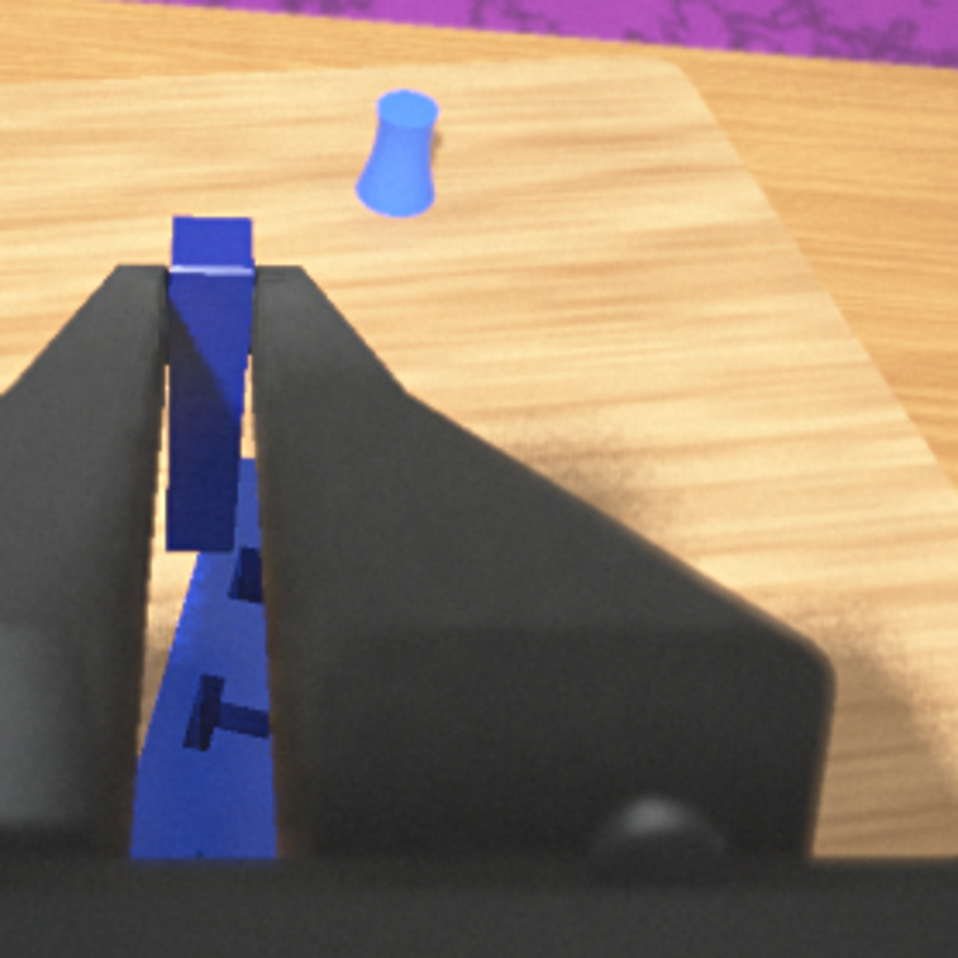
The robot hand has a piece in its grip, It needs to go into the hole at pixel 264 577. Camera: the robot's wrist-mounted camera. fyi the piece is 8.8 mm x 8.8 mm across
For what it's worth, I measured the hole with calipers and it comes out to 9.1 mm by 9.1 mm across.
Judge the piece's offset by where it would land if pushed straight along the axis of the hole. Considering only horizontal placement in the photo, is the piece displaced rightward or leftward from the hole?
It's displaced leftward.
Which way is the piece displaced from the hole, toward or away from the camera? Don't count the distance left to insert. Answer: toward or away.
toward
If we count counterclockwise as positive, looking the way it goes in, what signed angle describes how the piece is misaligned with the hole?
12.8°
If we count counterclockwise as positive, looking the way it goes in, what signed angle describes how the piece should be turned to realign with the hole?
-12.8°
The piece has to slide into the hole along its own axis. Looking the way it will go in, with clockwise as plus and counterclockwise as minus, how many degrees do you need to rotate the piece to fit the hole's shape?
+12.8°
